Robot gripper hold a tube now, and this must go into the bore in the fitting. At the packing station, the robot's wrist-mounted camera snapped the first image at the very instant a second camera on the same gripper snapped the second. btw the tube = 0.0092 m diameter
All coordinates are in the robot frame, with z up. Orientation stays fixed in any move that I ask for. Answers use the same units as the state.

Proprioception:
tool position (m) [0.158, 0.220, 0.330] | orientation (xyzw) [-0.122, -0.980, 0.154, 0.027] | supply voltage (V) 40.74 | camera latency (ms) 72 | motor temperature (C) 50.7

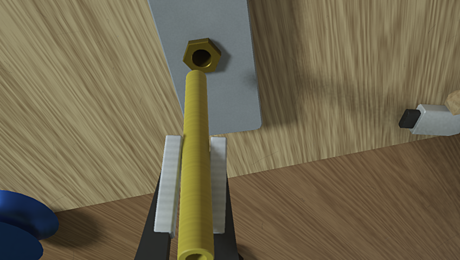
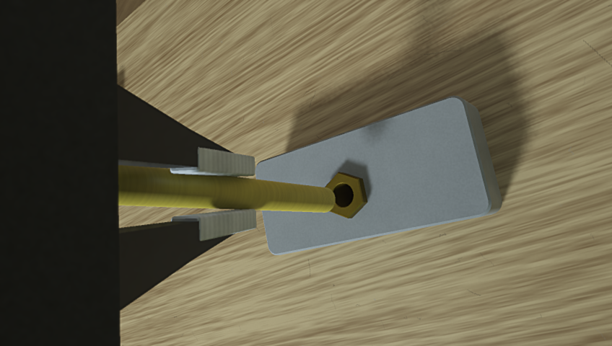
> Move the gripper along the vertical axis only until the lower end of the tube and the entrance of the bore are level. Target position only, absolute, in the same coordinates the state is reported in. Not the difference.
[0.158, 0.220, 0.314]
